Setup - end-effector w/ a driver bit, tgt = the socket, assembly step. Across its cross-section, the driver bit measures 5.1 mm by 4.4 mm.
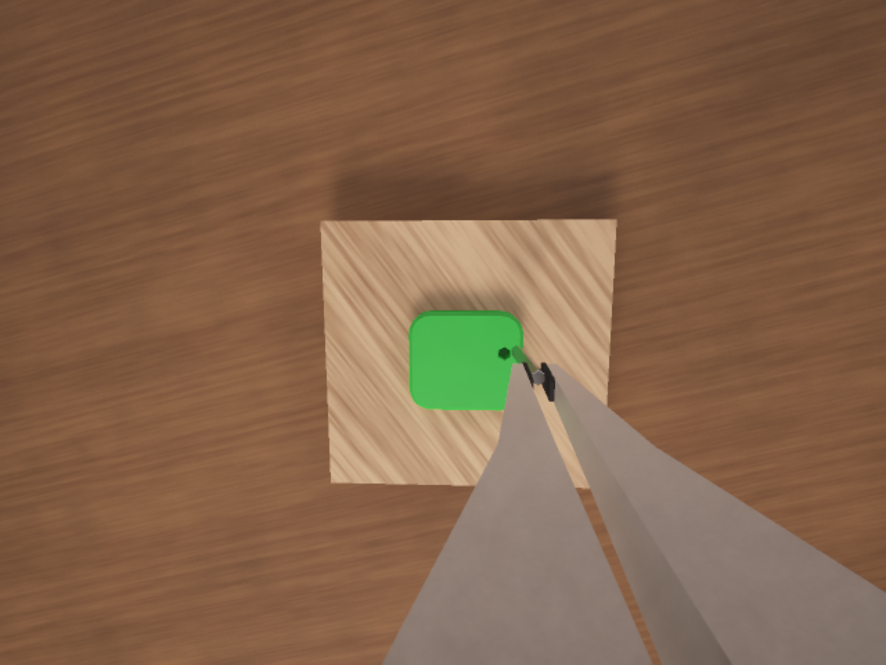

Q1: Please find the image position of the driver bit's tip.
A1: (516, 351)

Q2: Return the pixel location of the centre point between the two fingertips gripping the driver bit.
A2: (533, 371)

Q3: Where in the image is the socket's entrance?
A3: (504, 353)

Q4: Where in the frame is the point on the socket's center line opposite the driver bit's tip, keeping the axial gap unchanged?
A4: (507, 359)

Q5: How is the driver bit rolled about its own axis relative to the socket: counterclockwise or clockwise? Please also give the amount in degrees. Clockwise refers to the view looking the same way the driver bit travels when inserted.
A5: Can't tell exactly from this view: probably between 22° clockwise and 7° counterclockwise. A closer look or another angle would help.

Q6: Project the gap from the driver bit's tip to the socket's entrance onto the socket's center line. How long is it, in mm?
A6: Hard to tell from nearly end-on: about 9 to 31 mm. A side view would settle it.

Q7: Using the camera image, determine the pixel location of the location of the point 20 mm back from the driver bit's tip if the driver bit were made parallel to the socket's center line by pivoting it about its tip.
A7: (522, 360)

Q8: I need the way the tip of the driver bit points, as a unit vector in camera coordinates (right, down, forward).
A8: [0.01, -0.15, 0.99]

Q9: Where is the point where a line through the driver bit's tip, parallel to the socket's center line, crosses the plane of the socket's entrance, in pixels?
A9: (513, 345)

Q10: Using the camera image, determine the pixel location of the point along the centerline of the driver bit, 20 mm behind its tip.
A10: (524, 360)

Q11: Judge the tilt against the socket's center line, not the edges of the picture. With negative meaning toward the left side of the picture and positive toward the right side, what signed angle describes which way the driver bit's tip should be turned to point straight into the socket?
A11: +2°

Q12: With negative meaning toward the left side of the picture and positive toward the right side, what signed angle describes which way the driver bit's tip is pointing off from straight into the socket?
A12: -2°

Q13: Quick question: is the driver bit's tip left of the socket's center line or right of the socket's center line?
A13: Right

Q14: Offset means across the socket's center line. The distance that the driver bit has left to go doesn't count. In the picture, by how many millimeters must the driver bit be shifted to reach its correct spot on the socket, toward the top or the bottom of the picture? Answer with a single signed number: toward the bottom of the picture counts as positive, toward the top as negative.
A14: +4 mm

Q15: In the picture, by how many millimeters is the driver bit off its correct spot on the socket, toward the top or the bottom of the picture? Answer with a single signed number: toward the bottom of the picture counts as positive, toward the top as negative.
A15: -4 mm

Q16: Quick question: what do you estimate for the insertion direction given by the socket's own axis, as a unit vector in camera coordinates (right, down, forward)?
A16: [0.05, -0.15, 0.99]
